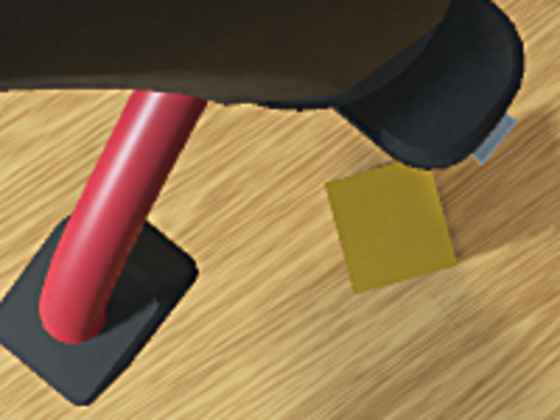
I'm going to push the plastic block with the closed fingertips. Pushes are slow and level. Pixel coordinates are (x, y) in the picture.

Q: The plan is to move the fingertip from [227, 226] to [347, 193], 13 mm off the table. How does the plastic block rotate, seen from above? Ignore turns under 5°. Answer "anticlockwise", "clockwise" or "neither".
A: clockwise
